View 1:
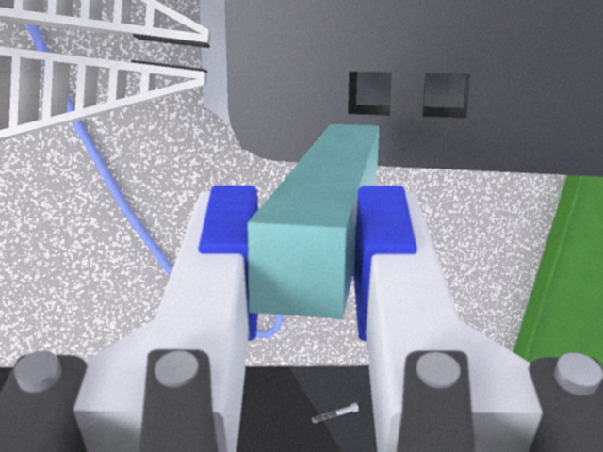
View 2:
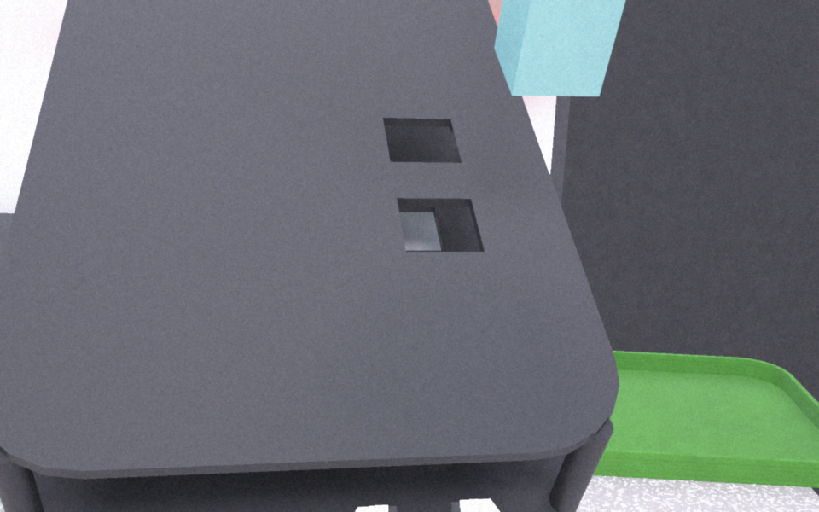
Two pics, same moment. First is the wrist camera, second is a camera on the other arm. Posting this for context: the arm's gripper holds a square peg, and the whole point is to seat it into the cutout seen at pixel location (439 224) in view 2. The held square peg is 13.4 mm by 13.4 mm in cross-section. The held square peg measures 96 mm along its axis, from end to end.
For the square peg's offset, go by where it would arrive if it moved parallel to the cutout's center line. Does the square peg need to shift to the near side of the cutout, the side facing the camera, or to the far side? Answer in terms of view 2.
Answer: near
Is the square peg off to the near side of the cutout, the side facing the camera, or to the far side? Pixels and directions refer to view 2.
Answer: far
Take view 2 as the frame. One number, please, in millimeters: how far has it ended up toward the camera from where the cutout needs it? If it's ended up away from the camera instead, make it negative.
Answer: -3.0 mm
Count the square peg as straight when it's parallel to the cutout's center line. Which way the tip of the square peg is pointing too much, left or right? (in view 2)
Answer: It points too much to the right.
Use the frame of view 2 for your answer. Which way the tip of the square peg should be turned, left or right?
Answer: It should be turned to the left.
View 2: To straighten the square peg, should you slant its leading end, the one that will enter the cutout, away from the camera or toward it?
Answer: away
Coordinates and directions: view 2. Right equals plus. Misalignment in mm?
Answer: 11.2 mm
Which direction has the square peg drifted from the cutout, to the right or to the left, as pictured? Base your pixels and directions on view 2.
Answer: It has drifted to the right.
